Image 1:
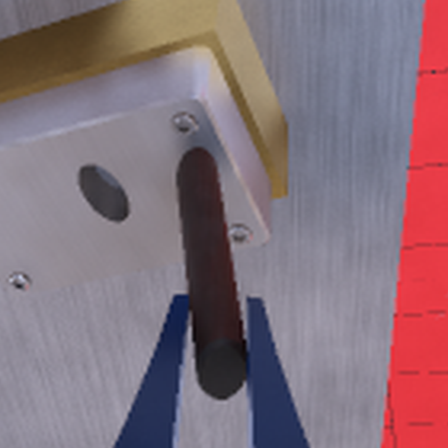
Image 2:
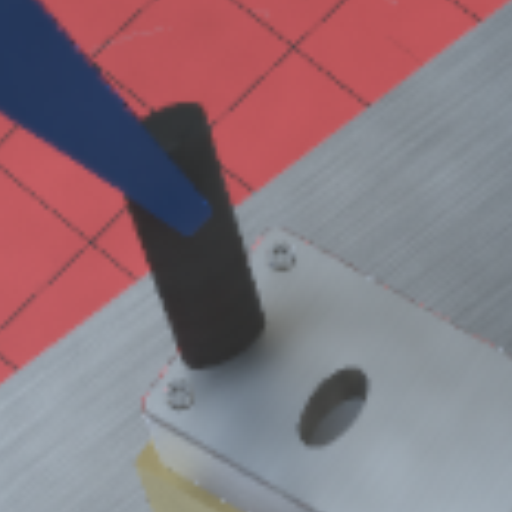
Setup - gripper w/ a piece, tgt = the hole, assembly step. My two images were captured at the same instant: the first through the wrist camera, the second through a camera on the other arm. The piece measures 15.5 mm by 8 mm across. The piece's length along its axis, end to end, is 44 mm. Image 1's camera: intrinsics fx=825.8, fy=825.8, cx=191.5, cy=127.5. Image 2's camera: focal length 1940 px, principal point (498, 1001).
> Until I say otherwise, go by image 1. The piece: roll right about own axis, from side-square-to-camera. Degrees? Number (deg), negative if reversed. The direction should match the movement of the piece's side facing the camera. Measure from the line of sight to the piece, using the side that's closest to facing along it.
5
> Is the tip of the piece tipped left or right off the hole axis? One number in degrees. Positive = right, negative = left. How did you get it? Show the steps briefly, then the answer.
Tip at (196, 175)
30 mm back along its center line: (213, 301)
If it were straight, that would be at (180, 298)
The difference has a component of 33.2 px right
At about 6.19 px/mm, that's 33.2 / 6.19 = 5.4 mm
Its rear end leans asin(5.4 / 30) = 10° that way, so its tip points left
=> -10
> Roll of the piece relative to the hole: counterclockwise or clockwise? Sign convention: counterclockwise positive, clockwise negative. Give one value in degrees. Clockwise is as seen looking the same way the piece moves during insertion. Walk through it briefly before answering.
Across its tip, its midline runs from (179, 176) to (213, 174)
Matched to the hole, that would run from (181, 181) to (212, 169)
So it's rolled about 22° clockwise
=> -22
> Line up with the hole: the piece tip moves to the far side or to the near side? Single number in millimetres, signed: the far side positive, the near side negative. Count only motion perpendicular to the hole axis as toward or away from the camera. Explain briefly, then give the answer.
Image 1: tip at (196, 175), hole at (104, 194)
Image 2: tip at (225, 343), hole at (333, 407)
Let g be the gap along the axis, d the offset away from image 1's camera, and s the offset to the right in image 1
s ≈ 16.9 mm
In image 1 it looks -7.6 mm out along the axis: 0.7 g + 0.72 d - 0.05 s = -7.6
In image 2 it looks -15.5 mm across the axis (right is positive): 0.96 d - 0.26 s = -15.5
Solving: g = 2.2 mm, d = -11.6 mm
=> 11.6
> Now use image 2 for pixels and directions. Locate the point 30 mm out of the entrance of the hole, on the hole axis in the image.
(314, 299)
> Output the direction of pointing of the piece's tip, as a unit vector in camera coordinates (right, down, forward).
[0.09, 0.38, 0.92]
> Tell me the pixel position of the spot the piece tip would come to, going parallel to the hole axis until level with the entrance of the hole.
(227, 350)
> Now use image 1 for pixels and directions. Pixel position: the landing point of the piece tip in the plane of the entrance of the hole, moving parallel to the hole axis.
(197, 168)
